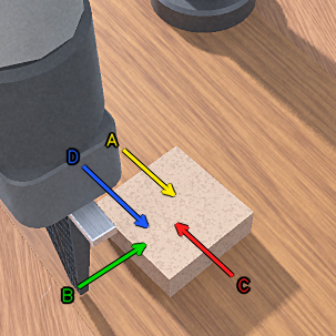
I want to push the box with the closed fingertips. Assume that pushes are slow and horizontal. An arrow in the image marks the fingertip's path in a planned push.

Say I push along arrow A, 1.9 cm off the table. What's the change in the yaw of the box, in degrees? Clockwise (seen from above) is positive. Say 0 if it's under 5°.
12
